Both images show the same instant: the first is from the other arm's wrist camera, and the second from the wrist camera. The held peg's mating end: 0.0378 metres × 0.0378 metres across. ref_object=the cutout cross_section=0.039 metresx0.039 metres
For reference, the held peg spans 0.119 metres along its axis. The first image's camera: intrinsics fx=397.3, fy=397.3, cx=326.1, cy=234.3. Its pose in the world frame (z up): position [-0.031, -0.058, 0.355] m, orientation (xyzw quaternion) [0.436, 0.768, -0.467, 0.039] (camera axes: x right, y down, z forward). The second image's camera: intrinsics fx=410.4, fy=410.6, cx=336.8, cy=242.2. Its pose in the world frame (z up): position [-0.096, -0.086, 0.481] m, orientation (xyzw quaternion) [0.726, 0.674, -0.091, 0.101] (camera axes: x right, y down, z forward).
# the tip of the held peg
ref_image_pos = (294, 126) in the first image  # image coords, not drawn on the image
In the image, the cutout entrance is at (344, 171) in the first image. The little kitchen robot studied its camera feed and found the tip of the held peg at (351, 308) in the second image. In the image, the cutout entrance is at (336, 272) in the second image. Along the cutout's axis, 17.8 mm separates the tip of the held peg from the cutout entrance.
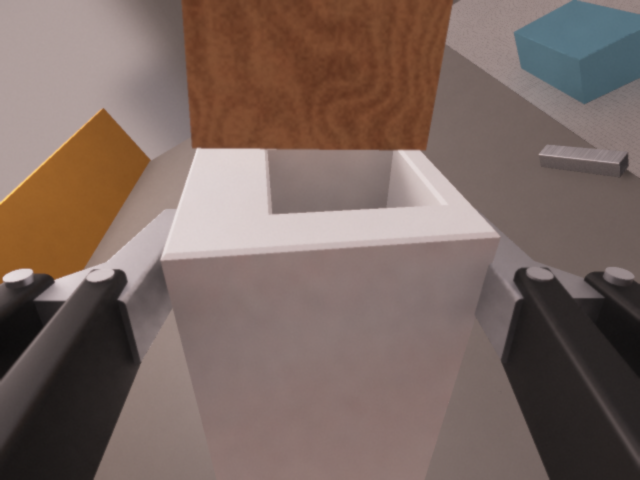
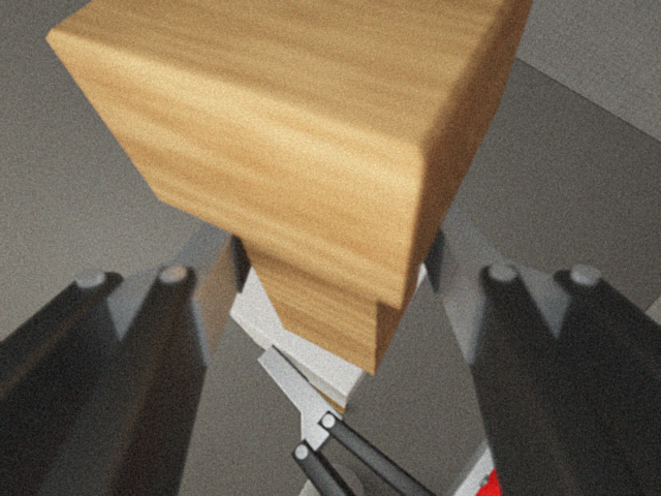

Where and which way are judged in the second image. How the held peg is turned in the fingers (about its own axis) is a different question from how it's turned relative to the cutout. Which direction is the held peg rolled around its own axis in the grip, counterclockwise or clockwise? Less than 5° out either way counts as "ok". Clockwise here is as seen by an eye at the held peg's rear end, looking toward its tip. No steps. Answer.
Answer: clockwise
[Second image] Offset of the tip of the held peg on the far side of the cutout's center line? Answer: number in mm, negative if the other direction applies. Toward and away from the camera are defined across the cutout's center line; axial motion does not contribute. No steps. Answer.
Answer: -20.9
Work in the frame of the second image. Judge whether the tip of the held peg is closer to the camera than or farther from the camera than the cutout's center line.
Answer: closer
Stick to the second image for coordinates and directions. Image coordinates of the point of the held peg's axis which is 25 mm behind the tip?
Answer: (348, 278)
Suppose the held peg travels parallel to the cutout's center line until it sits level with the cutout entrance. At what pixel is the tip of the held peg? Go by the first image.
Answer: (296, 205)
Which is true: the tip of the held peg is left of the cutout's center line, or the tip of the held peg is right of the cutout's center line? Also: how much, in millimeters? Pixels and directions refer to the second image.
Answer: 6.6 mm right
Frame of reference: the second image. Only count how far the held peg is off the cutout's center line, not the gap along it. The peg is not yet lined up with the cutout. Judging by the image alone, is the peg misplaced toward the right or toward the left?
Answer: Toward the right
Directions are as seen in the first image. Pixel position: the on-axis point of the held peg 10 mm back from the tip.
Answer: (296, 72)
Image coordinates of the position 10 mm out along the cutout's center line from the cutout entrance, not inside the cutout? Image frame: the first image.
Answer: (346, 134)
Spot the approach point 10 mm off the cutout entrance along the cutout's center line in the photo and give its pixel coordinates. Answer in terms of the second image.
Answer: (336, 264)
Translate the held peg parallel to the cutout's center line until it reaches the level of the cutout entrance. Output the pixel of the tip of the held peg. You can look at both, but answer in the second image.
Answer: (350, 319)
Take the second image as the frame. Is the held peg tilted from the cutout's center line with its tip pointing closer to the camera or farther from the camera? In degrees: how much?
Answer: 7° closer
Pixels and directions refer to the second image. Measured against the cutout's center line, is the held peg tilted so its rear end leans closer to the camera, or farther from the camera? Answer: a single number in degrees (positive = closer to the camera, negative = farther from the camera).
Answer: -7
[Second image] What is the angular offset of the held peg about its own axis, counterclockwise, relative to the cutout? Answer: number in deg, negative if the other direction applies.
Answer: 7
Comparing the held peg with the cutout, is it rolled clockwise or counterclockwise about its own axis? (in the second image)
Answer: counterclockwise
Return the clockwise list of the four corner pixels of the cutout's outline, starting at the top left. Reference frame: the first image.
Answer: (267, 147), (394, 143), (443, 203), (272, 212)
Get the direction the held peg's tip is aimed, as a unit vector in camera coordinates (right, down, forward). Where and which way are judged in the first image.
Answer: [-0.07, 0.90, 0.42]
